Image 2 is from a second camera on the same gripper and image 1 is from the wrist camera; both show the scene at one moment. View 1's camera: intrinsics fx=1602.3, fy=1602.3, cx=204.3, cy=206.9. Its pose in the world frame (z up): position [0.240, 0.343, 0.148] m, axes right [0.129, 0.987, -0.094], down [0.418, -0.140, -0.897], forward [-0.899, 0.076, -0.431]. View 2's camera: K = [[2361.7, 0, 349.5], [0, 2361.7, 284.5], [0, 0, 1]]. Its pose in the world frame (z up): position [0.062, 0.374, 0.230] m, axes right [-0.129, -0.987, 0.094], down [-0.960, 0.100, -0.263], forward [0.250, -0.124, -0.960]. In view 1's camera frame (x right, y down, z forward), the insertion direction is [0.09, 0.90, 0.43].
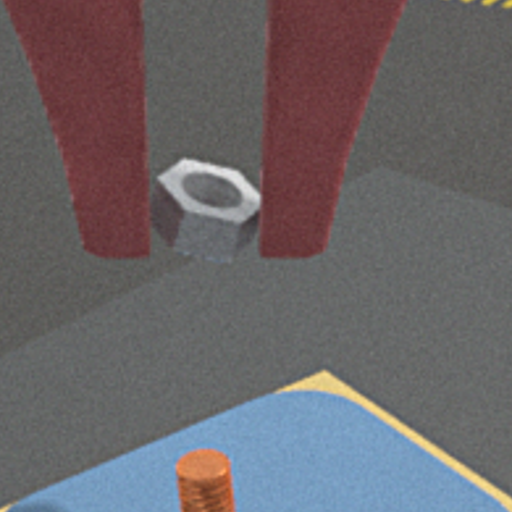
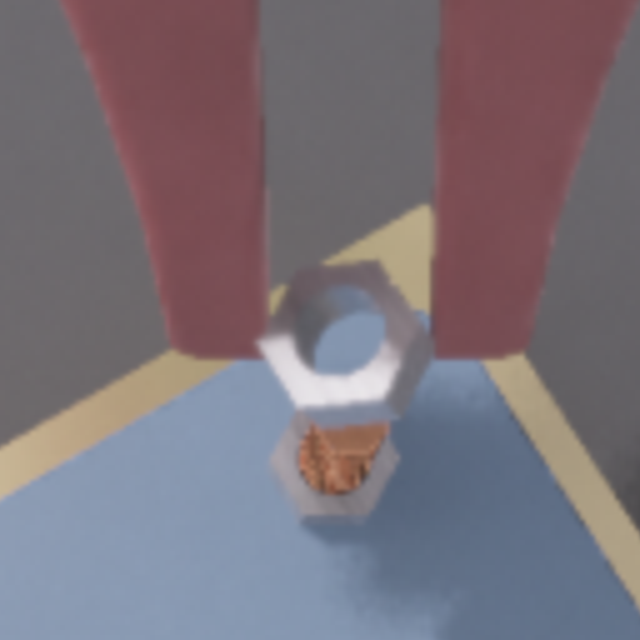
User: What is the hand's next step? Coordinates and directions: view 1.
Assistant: Tilt the held hex nut's top 20.8° to the left and 7.8° away from the viewer, pivoting on its lower end. Move the held hex nut 2.2 mm to the left and 1.4 mm toward the viewer. Then push it straight on.
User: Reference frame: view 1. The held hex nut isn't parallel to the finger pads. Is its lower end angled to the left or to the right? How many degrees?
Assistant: 15.8° left
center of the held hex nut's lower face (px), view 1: (198, 232)
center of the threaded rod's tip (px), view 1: (202, 463)
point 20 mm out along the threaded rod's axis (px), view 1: (183, 299)
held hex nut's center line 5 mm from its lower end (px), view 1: (212, 190)
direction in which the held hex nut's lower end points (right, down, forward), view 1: [-0.27, 0.82, 0.51]
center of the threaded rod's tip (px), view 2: (352, 419)
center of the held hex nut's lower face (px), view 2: (359, 357)
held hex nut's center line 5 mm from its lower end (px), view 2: (338, 332)
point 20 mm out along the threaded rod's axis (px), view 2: (380, 359)
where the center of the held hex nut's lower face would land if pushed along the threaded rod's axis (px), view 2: (325, 437)
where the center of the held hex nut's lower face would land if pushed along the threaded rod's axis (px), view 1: (222, 453)
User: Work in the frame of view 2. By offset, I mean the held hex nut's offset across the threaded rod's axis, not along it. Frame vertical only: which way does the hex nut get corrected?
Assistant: Toward the top
